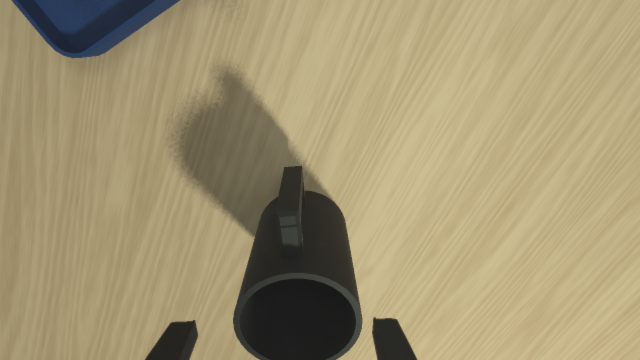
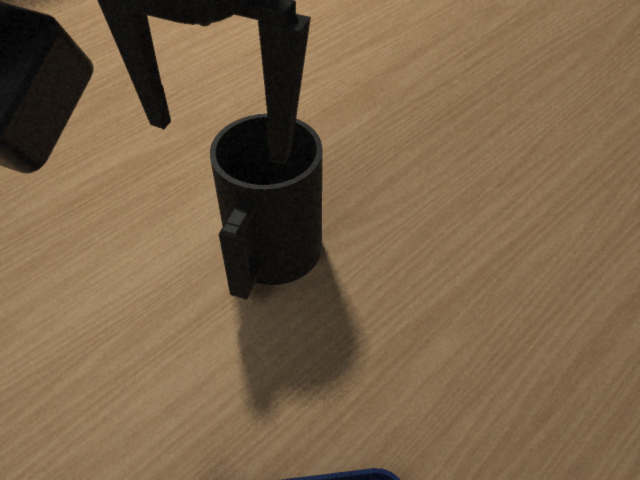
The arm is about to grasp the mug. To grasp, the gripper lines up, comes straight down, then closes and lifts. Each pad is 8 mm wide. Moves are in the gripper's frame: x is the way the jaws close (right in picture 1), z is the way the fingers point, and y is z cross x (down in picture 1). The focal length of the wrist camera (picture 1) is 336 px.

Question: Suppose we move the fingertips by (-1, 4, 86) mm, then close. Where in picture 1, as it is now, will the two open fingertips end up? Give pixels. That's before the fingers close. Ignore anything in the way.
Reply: (241, 213) and (345, 212)

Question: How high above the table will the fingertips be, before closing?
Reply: 57 mm

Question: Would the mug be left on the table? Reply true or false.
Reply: false
